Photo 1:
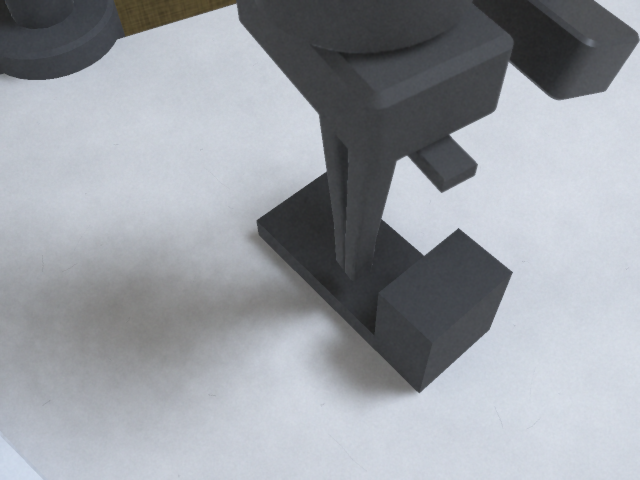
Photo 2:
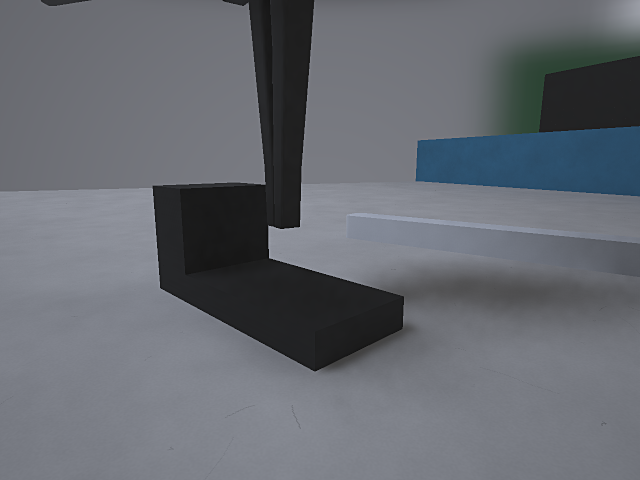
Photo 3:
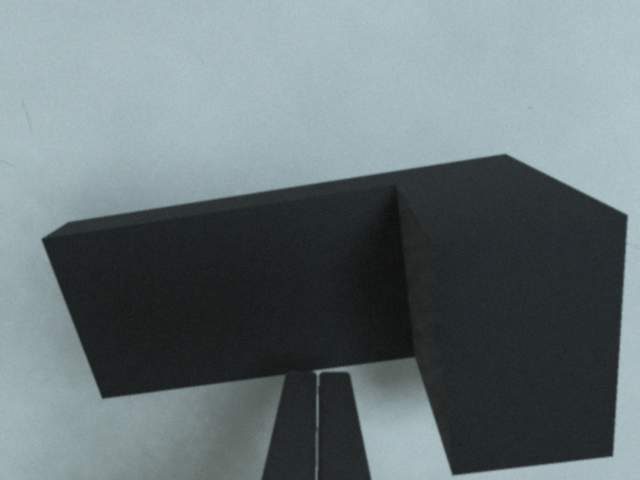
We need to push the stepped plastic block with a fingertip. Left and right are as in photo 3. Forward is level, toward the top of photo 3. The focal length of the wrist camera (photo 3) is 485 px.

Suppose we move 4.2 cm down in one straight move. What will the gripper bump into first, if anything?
The stepped plastic block

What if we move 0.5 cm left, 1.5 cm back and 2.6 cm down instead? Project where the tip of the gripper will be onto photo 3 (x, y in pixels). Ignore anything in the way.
[301, 378]

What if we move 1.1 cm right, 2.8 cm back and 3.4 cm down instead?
[354, 396]

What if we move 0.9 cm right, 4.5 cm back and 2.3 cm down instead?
[348, 466]
